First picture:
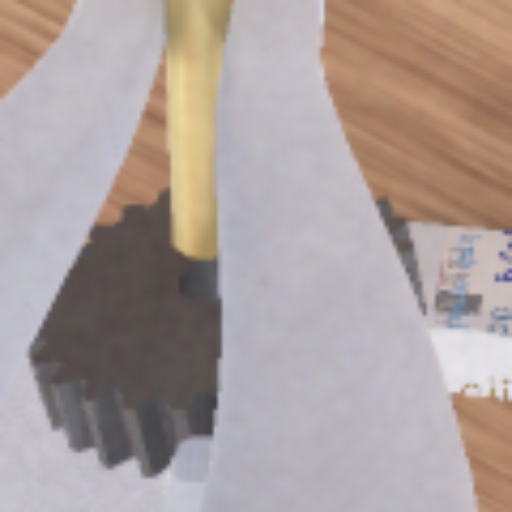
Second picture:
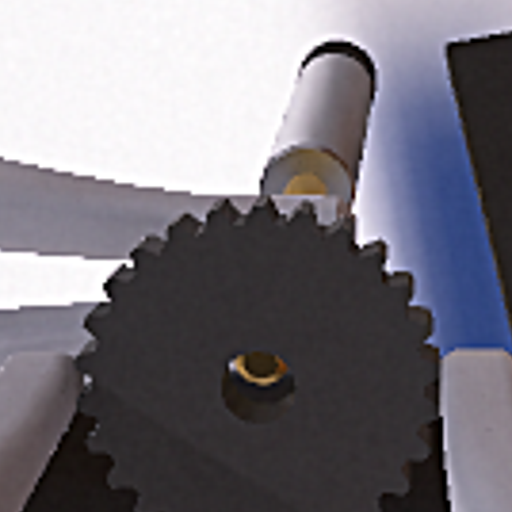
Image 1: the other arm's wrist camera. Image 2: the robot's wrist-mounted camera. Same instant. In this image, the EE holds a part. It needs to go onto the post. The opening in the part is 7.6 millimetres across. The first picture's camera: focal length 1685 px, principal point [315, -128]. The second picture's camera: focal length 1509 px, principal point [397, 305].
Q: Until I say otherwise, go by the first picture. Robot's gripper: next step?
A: Swing the part's back end 10.7° left, pivoting on its leading end. Move the part 1 mm left and 1 mm towards the camera. Then push it straight on.
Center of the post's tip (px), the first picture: [205, 248]
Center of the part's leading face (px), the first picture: [217, 276]
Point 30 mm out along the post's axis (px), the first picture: [213, 509]
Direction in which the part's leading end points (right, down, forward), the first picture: [-0.19, -0.92, -0.35]
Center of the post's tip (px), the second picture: [260, 363]
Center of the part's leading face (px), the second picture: [264, 369]
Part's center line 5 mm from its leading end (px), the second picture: [260, 381]
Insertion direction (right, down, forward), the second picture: [0.03, -0.39, 0.92]
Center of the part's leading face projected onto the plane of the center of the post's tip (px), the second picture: [268, 355]
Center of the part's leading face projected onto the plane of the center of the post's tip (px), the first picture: [216, 243]
